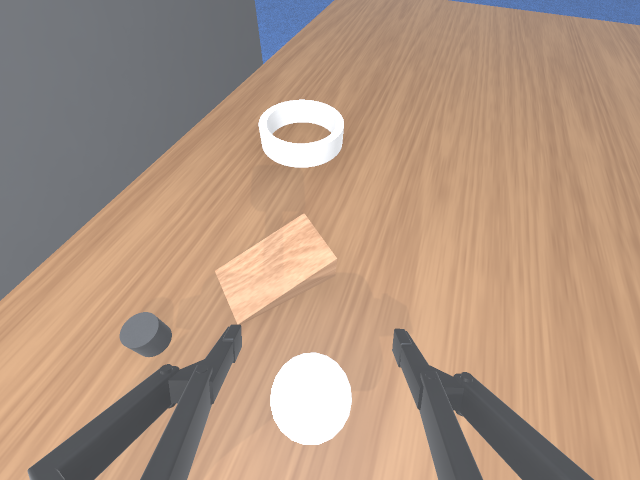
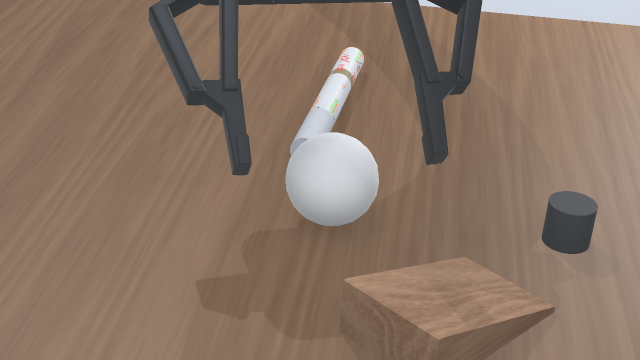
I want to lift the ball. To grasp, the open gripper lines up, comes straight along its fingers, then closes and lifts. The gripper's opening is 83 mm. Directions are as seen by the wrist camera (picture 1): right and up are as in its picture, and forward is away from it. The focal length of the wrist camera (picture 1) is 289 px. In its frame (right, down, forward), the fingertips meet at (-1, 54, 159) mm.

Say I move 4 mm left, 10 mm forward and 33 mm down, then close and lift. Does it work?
Yes

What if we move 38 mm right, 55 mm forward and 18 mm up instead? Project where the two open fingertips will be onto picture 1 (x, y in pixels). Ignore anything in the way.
(312, 287) and (425, 289)

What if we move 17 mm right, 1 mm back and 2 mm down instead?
(273, 339) and (424, 343)

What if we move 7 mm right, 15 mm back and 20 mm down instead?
(247, 386) and (414, 391)

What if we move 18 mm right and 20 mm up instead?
(274, 299) and (424, 303)
